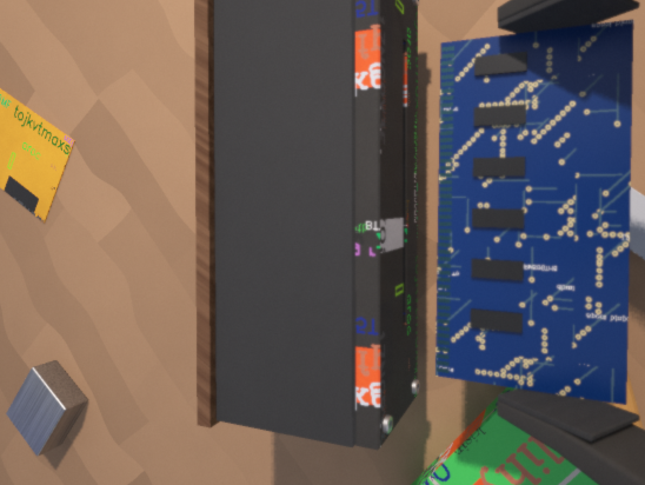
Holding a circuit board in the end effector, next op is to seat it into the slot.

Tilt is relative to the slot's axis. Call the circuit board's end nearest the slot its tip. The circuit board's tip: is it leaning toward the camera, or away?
away
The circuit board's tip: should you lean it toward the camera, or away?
toward
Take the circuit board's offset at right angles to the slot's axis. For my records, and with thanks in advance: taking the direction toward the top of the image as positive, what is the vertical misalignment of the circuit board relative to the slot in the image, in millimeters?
-8 mm
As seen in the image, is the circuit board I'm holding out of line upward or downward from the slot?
downward
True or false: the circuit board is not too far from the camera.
True
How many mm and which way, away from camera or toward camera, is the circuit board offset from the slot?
21 mm toward the camera.
